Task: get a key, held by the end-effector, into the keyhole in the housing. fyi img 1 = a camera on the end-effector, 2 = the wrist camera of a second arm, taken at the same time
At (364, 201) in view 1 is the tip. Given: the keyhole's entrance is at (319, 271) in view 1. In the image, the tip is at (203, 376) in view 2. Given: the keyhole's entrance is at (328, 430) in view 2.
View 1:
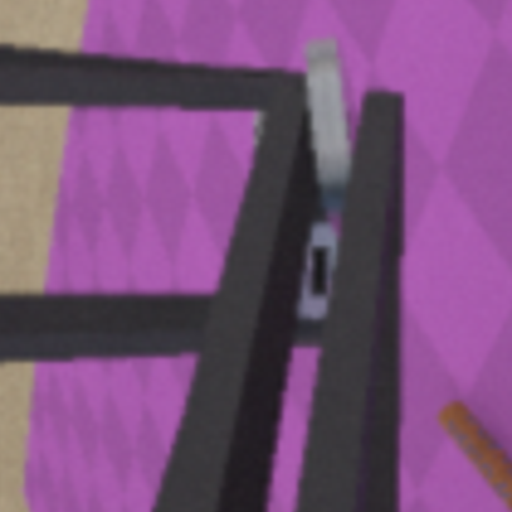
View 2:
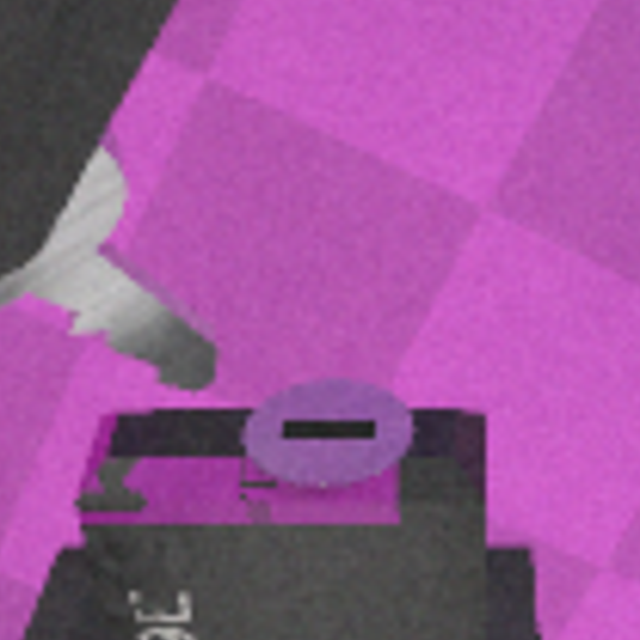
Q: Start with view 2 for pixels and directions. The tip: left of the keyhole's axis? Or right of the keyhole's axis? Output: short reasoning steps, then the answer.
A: Tip at (203, 376), keyhole at (328, 430)
Gap along the axis ≈ 1.6 mm
Pushed straight in, it lands at (205, 392)
Its miss has a component of 117.3 px left
Scale that way ≈ 13.11 px/mm
Offset = 117.3 / 13.11 = 8.9 mm
Answer: left
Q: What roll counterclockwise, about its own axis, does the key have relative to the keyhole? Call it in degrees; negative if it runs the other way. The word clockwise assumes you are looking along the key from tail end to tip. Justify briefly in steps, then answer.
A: Across its tip, its midline runs from (193, 382) to (214, 370)
Matched to the keyhole, that would run from (193, 380) to (214, 371)
So it's rolled about 10° counterclockwise
Answer: 10
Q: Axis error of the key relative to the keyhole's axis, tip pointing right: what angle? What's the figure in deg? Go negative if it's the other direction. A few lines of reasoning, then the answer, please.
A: Tip at (203, 376)
10 mm back along its center line: (122, 314)
If it were straight, that would be at (188, 268)
The difference has a component of 69.6 px left
At about 13.63 px/mm, that's 69.6 / 13.63 = 5.1 mm
Its tail end leans asin(5.1 / 10) = 31° that way, so its tip points right
Answer: 31
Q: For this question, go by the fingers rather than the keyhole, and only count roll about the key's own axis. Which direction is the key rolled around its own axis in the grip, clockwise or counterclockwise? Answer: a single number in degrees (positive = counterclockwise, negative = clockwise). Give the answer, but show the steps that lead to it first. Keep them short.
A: Across its tip, its midline runs from (193, 382) to (214, 370)
Square in the fingers, that would run from (193, 380) to (214, 371)
So it's rolled about 10° counterclockwise
Answer: 10
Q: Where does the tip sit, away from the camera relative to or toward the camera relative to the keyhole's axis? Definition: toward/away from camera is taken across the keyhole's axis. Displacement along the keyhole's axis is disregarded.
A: away
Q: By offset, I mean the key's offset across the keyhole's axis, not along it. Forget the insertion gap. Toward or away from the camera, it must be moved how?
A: Toward the camera
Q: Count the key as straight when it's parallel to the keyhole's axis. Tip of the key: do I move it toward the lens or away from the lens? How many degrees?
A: Toward the lens, 17°
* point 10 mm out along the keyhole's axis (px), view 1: (335, 297)
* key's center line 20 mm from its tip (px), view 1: (347, 161)
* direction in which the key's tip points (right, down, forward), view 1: [0.00, 0.34, 0.94]
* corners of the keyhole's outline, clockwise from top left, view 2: (283, 420), (376, 420), (374, 440), (280, 440)
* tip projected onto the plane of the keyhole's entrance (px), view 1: (362, 198)
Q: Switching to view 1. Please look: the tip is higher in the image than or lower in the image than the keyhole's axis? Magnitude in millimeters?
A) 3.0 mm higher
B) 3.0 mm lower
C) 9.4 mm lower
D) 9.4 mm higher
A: D
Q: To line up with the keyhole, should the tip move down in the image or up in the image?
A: down
